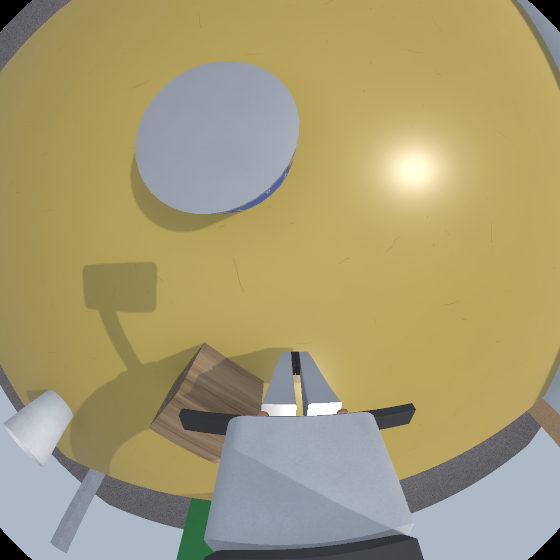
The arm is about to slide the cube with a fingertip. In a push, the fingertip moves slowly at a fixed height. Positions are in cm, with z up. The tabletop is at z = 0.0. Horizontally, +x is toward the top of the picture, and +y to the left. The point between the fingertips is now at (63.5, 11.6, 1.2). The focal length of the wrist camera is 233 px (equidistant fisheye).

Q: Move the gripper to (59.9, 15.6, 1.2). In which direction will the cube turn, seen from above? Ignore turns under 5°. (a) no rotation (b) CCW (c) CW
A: c

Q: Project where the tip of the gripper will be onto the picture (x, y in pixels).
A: (240, 393)

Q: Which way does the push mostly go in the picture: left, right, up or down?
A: left

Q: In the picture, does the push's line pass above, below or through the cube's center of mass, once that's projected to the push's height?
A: Below it

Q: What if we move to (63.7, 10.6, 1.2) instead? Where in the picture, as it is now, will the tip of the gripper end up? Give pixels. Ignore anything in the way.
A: (310, 352)
